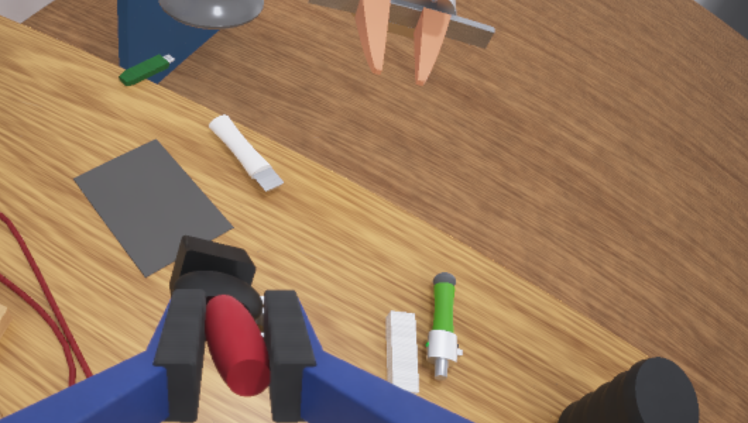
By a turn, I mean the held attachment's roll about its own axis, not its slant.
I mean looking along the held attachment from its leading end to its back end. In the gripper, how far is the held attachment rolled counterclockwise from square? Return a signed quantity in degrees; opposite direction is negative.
16
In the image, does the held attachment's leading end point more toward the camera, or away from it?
Away
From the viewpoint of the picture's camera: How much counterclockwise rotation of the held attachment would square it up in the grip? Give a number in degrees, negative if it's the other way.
16
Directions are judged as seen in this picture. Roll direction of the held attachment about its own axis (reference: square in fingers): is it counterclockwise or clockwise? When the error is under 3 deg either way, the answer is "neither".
Clockwise
